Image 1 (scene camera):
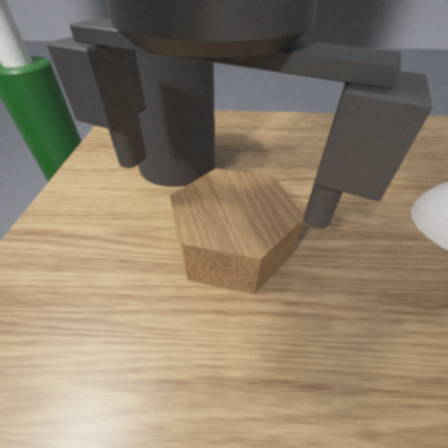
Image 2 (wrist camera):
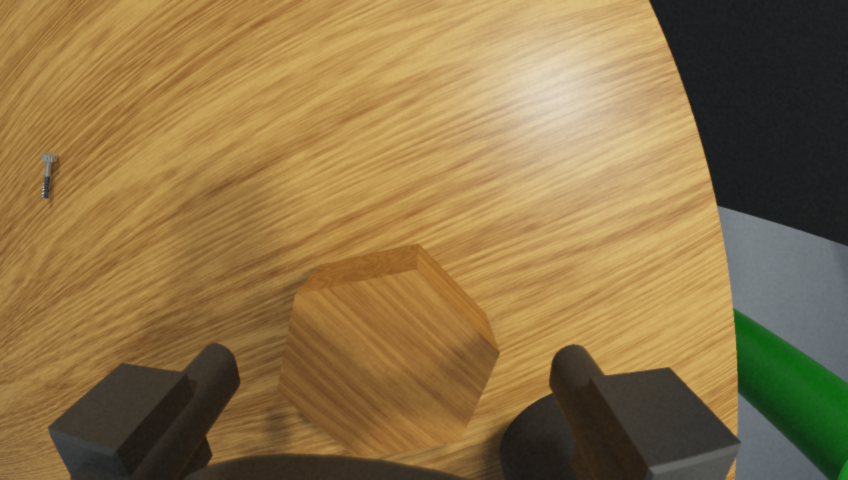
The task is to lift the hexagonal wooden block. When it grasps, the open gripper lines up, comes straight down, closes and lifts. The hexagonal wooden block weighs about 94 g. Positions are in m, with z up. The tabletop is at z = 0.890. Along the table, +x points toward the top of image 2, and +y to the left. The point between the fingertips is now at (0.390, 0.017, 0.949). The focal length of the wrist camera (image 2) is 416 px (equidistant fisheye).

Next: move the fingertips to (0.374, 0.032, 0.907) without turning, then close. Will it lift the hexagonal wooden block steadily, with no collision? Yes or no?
No

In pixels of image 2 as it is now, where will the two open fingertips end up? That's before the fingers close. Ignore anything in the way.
(251, 349) and (477, 352)

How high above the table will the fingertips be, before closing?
0.017 m

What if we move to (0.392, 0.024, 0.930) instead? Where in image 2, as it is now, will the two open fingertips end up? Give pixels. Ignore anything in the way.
(240, 334) and (512, 336)

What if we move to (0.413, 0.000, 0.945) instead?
(284, 296) and (606, 291)

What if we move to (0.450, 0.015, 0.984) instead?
(139, 178) and (642, 168)

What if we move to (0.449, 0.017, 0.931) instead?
(241, 166) and (547, 161)

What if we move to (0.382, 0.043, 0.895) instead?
(235, 319) and (447, 323)

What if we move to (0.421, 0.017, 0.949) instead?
(223, 272) and (560, 270)

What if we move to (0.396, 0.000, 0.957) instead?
(280, 369) and (615, 362)
